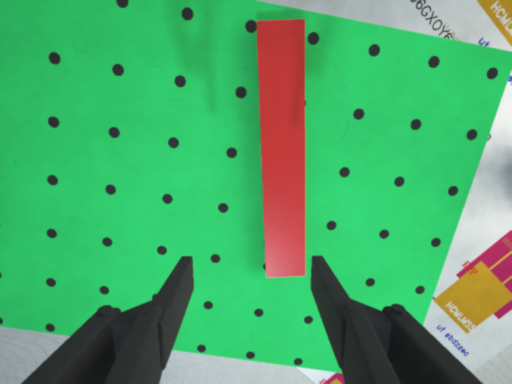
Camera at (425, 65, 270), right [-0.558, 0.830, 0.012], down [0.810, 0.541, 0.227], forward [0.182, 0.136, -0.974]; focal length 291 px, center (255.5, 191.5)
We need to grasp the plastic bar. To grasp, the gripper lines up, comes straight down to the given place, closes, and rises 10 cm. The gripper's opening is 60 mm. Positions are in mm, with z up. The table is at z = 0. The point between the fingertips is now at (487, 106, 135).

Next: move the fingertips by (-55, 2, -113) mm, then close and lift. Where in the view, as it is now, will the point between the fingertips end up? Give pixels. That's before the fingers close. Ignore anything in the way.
(290, 158)

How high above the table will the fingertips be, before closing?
22 mm

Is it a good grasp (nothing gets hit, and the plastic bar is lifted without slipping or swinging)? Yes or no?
No

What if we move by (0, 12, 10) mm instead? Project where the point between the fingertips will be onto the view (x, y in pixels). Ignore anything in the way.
(272, 294)

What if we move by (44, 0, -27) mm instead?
(213, 304)

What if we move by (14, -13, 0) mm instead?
(215, 280)

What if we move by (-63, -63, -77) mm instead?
(227, 104)
